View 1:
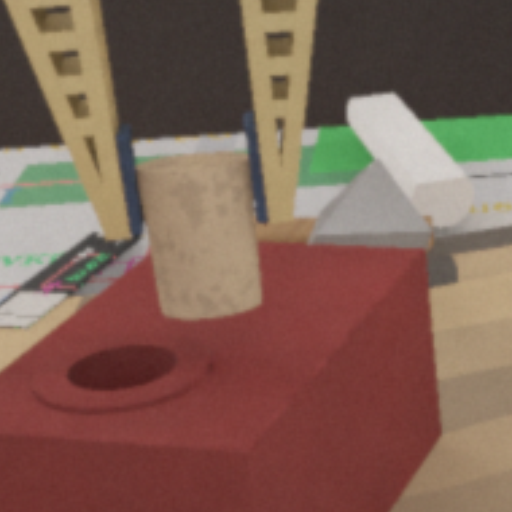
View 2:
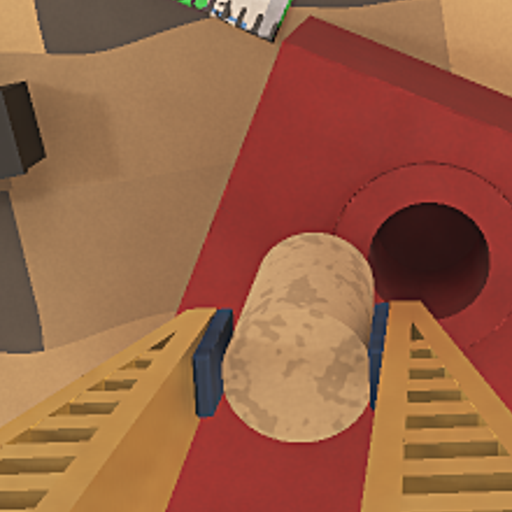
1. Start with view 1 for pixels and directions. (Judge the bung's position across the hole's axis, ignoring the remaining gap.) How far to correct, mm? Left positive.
16.2 mm

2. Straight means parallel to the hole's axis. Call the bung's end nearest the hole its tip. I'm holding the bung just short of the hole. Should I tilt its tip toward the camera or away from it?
Away from the camera.
